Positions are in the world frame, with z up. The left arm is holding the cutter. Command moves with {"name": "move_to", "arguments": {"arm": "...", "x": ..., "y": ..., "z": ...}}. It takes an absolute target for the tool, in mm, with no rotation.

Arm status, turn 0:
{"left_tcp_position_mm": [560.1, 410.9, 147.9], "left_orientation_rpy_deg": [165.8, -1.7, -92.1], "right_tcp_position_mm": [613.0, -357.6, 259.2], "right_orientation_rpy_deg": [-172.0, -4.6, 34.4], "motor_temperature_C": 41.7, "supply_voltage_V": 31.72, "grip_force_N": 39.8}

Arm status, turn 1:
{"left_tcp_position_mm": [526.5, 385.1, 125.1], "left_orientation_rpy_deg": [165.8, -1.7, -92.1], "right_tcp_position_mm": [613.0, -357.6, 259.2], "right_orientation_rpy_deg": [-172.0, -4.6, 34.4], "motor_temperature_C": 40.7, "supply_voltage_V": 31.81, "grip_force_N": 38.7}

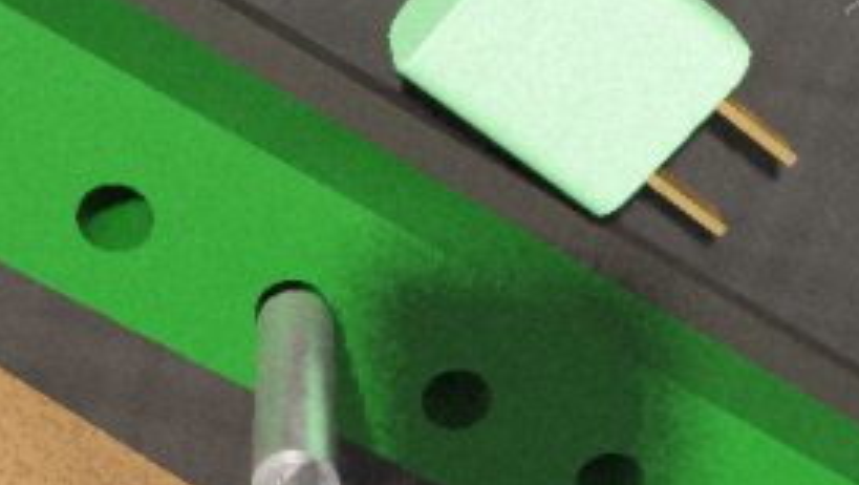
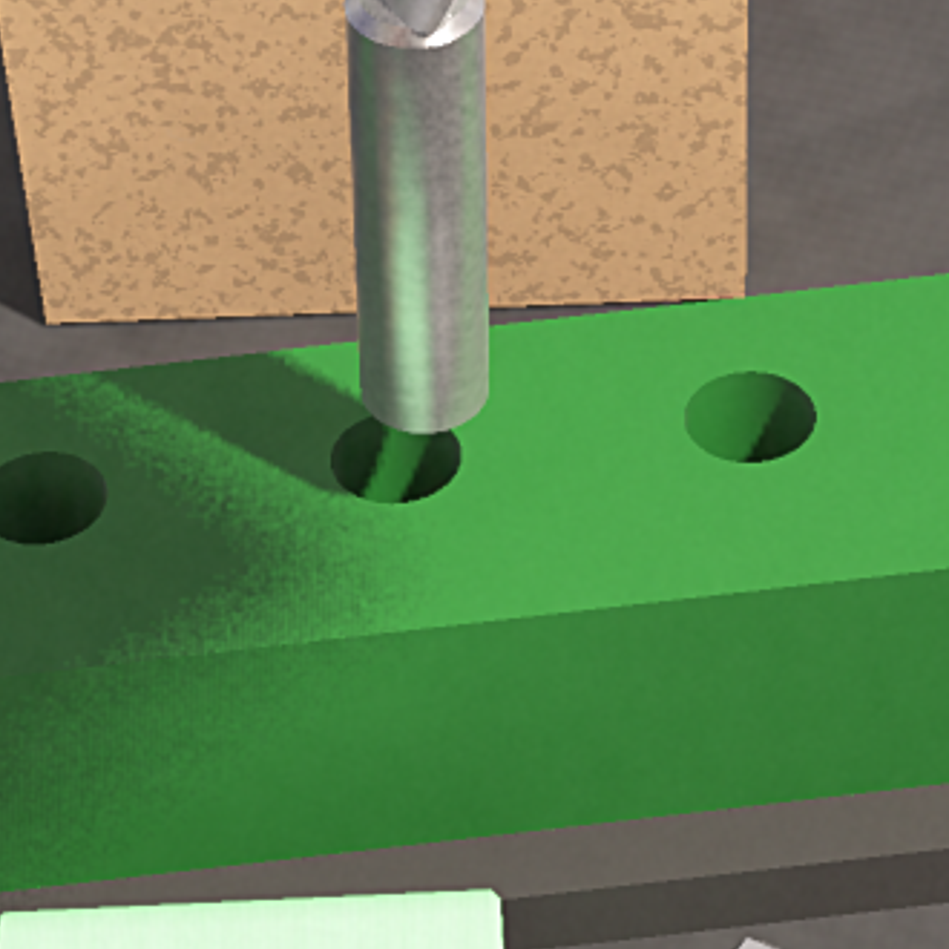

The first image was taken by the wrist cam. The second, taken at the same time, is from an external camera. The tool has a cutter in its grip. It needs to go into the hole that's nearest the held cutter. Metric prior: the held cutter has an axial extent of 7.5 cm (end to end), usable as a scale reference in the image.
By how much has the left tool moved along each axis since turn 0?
[-33.6, -25.8, -22.8]
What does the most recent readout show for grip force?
38.7 N
